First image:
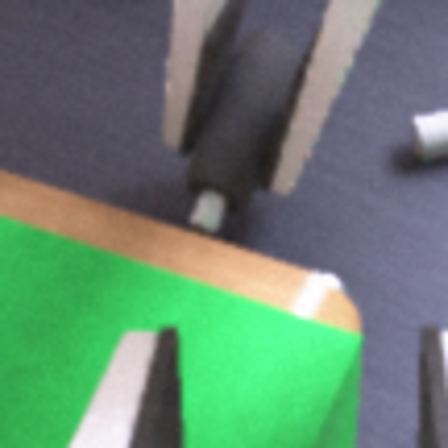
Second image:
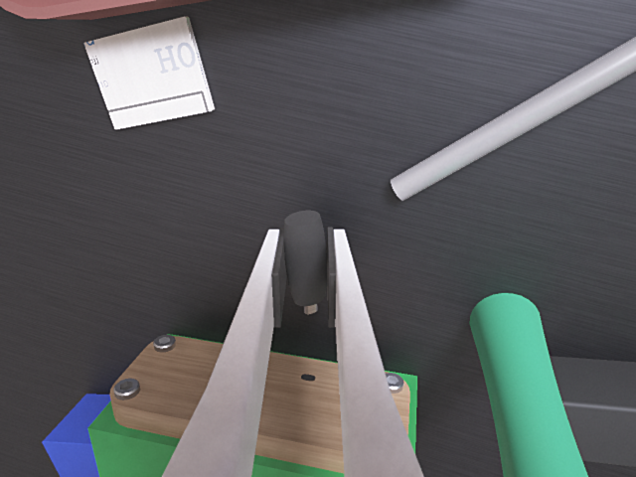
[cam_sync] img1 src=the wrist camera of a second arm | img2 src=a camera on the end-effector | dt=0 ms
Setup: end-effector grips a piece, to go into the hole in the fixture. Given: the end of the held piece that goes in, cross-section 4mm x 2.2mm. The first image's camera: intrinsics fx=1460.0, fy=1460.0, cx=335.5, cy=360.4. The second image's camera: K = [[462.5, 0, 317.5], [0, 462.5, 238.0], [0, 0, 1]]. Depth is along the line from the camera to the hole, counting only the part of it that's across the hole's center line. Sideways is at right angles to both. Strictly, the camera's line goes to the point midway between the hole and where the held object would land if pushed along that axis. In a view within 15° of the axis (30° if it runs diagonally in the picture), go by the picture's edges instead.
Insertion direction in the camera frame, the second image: [-0.03, 0.90, 0.43]
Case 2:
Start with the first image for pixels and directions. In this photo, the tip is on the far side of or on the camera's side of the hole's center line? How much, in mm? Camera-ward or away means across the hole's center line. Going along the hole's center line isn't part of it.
Far side, 4.7 mm
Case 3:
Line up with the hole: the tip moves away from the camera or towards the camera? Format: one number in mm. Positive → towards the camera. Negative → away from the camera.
4.7
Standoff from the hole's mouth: 20.7 mm
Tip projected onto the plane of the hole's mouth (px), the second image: (309, 366)
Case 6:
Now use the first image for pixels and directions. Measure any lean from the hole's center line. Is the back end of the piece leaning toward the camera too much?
Yes
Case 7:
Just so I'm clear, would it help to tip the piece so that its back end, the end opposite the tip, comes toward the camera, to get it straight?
No
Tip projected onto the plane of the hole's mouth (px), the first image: (139, 341)
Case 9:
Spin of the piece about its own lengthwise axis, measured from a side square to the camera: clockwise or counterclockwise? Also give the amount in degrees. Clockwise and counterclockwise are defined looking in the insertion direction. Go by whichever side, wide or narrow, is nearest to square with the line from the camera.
Hard to tell from this view: probably between 33 deg clockwise and 34 deg counterclockwise. I'd look again from closer, or from another side.
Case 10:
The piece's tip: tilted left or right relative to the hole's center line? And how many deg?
Right, 7 deg
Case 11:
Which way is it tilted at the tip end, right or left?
right
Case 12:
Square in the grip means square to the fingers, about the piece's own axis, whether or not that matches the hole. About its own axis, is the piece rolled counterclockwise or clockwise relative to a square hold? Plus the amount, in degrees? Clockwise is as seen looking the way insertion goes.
Counterclockwise, 23 deg
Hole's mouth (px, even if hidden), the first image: (142, 323)
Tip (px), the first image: (202, 228)
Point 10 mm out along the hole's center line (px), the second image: (309, 350)
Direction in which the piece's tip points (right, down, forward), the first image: [-0.31, 0.88, -0.35]
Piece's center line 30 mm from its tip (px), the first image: (270, 58)
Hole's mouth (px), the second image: (308, 377)
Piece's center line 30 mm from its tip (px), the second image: (302, 225)
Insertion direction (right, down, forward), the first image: [-0.36, 0.78, -0.51]
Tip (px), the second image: (311, 310)
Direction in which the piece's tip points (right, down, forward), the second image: [0.06, 0.82, 0.57]
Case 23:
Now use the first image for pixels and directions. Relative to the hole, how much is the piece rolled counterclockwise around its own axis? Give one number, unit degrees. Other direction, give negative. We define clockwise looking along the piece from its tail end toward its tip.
35
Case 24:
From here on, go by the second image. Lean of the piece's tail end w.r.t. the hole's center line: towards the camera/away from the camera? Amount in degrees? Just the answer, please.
Towards, 10 deg
